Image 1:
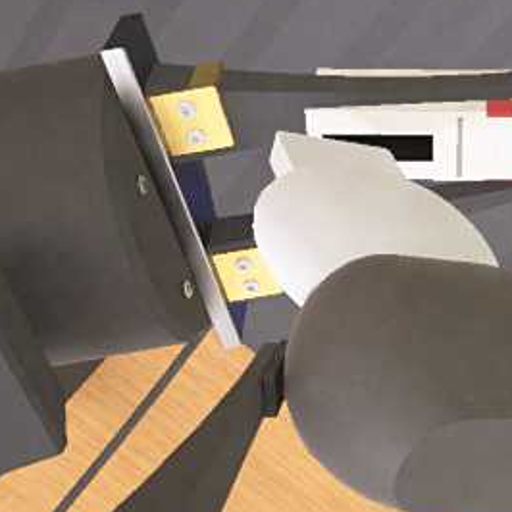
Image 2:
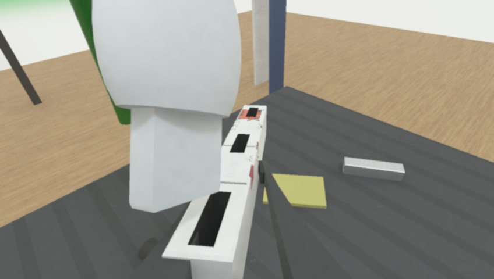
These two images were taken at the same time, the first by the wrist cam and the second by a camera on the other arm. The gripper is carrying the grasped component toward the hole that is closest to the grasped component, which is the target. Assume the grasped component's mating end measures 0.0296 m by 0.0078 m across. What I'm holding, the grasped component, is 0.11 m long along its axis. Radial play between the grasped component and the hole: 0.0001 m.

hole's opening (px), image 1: (378, 147)
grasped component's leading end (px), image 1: (329, 153)
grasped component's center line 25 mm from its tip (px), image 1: (355, 202)
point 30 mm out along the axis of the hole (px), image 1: (370, 208)
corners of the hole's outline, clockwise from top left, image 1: (321, 133), (434, 134), (434, 161), (324, 160)
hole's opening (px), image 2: (212, 214)
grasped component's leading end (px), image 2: (181, 198)
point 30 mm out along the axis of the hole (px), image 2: (207, 133)
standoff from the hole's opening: 13.5 mm
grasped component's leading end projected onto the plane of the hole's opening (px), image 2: (185, 235)
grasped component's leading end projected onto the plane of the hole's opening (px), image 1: (335, 127)
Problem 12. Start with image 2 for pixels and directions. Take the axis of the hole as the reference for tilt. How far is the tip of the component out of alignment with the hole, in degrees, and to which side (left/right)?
6 degrees, left
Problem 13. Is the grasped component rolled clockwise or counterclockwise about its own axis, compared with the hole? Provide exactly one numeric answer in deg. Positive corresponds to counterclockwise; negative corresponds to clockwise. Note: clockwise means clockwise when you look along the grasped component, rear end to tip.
-20
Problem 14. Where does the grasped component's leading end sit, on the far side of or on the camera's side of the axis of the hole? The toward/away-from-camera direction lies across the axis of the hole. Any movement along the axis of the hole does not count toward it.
camera's side
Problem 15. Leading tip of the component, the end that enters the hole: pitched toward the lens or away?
Toward the lens
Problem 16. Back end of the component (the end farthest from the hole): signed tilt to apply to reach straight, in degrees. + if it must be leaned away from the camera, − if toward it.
-19°
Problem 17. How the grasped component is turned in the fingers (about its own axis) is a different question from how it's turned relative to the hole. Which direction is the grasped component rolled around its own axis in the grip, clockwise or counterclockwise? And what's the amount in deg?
20° clockwise
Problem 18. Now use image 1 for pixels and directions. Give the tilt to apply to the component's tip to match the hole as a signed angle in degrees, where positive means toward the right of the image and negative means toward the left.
+20°
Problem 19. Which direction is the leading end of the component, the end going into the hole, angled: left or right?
left
